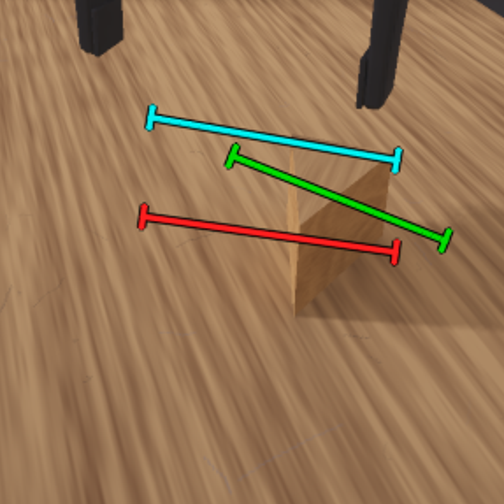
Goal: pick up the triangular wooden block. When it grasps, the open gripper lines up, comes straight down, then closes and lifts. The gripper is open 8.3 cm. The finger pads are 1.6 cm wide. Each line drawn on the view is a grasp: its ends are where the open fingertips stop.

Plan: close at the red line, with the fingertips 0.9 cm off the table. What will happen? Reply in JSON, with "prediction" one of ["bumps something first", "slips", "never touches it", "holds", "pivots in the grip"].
{"prediction": "holds"}
